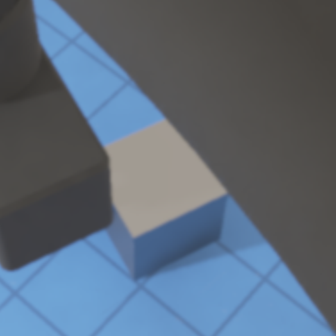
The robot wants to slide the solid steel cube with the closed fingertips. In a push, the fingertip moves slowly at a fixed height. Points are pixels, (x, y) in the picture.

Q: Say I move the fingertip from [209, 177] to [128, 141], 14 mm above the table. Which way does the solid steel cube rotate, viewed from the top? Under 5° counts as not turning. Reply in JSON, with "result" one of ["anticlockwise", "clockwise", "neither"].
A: {"result": "anticlockwise"}
